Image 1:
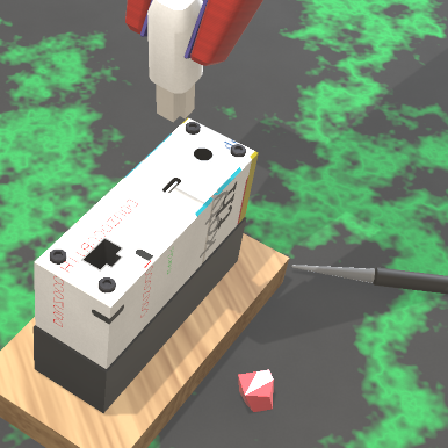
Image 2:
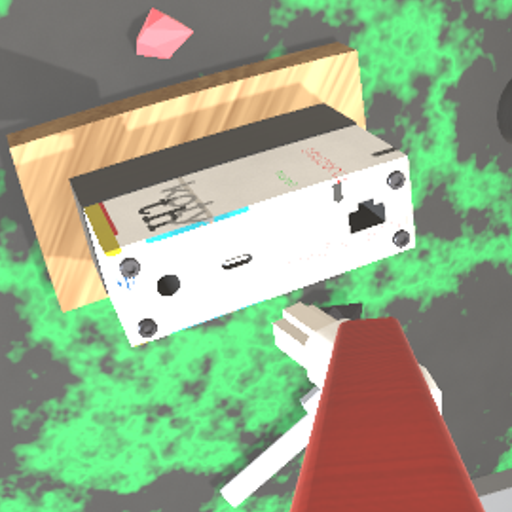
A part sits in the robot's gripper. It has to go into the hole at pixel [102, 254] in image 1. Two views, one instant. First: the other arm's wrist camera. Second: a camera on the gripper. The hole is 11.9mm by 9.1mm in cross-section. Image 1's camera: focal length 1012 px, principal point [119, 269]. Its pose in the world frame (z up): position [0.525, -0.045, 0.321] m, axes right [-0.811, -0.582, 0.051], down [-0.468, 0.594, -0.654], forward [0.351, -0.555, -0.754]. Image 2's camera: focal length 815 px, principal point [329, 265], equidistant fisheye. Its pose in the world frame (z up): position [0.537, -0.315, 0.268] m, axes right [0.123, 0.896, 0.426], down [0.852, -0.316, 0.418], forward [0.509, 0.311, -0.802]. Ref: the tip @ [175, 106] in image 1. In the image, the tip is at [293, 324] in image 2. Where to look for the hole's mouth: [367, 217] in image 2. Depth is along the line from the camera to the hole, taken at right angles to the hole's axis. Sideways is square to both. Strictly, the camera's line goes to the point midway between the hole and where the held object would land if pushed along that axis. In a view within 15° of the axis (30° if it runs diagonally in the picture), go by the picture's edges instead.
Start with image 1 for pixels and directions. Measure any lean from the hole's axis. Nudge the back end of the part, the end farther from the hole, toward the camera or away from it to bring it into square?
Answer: Away from it

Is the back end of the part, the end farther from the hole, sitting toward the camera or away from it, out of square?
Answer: Toward the camera

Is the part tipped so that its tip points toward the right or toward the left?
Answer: Its tip points toward the right.

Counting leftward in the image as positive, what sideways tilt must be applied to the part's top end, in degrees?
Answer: -4°

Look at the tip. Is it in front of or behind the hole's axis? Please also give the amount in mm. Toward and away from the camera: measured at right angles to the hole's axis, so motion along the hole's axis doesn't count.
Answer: 33.9 mm behind

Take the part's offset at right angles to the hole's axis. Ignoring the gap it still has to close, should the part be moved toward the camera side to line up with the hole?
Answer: Yes

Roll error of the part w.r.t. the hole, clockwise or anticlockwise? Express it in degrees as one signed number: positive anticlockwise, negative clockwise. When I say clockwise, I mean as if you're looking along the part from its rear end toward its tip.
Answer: -2

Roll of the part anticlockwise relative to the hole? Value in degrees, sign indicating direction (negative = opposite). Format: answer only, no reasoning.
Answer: -2
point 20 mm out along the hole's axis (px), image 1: [104, 211]
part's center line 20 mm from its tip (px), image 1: [176, 63]
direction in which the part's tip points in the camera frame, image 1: [0.04, 0.52, 0.85]
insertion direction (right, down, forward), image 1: [-0.05, 0.65, 0.75]
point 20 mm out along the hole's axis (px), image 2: [401, 245]
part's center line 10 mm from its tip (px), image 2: [317, 341]
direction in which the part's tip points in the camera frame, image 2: [-0.58, -0.33, 0.74]
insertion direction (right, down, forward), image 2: [-0.43, -0.42, 0.80]
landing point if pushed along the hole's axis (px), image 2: [243, 263]
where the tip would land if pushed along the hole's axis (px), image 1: [166, 186]

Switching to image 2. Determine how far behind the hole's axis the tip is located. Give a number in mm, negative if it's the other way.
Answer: -19.4

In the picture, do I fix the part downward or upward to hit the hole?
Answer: Fix it upward in the picture.

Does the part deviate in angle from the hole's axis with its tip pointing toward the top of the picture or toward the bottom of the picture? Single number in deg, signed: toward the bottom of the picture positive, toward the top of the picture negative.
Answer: 10

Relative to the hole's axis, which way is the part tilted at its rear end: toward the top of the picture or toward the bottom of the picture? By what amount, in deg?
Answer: 10° up
